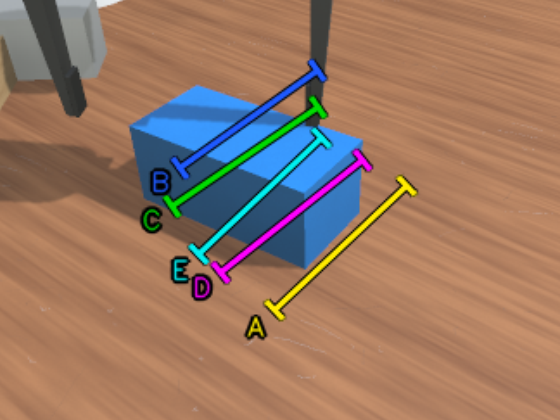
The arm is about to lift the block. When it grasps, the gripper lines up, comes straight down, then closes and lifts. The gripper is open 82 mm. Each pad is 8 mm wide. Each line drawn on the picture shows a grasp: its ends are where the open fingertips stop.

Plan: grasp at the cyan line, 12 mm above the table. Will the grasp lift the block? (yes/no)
yes
